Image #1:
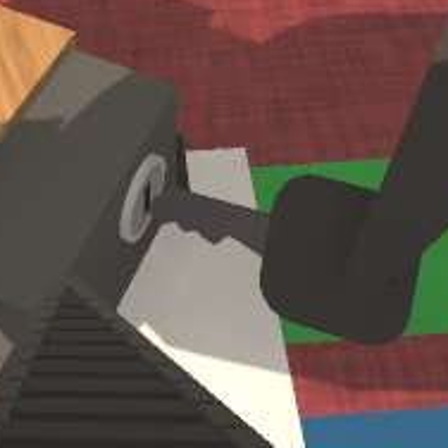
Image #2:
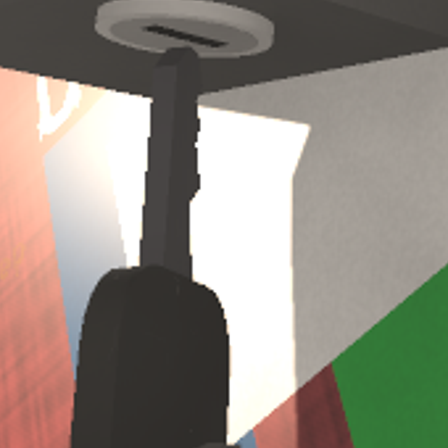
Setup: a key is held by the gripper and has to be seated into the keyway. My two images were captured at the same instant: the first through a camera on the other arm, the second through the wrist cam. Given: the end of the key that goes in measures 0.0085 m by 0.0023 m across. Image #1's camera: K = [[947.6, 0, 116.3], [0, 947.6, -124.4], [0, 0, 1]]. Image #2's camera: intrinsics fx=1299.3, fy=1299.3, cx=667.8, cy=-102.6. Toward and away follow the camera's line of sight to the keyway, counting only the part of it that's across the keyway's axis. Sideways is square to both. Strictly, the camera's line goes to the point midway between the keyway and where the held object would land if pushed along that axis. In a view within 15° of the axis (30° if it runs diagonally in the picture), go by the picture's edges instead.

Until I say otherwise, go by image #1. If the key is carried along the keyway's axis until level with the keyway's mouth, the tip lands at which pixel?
[146, 202]
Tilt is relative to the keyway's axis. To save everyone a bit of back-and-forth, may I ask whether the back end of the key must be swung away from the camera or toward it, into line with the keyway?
Toward
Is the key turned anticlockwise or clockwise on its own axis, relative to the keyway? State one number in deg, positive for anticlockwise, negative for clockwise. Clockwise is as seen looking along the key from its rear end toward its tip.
-34
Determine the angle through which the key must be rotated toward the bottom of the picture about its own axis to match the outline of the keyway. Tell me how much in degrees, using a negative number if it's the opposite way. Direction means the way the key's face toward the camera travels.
34
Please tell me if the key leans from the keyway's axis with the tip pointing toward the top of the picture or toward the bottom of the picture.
down
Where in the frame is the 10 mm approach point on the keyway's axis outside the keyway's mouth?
[193, 218]
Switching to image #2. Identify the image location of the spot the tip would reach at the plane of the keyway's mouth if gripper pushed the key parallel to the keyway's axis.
[185, 37]
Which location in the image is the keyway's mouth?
[185, 36]
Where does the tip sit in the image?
[183, 51]
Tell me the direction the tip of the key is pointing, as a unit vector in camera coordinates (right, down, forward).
[-0.09, -0.90, 0.43]
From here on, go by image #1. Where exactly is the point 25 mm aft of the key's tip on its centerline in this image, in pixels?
[278, 240]
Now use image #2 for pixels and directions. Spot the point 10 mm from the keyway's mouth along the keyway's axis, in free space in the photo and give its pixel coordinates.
[170, 133]
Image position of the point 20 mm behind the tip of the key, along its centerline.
[169, 247]
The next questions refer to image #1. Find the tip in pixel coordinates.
[152, 205]
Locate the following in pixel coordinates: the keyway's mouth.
[147, 199]
